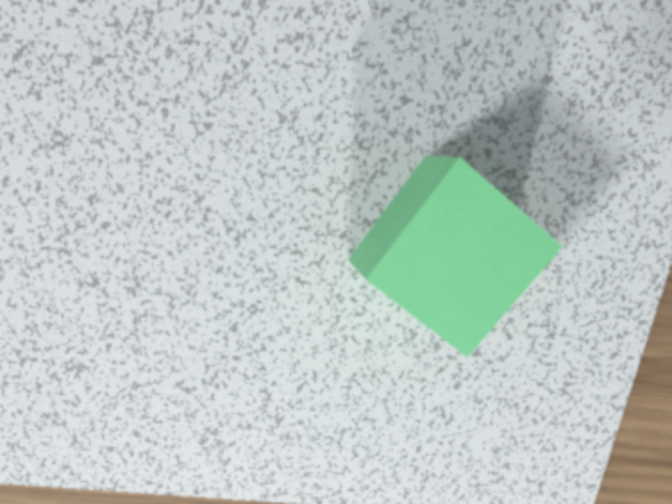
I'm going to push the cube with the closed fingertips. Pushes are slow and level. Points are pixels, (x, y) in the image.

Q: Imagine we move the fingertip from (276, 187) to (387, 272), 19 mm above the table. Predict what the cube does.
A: It slides, and turns counterclockwise by about 35° (seen from above).
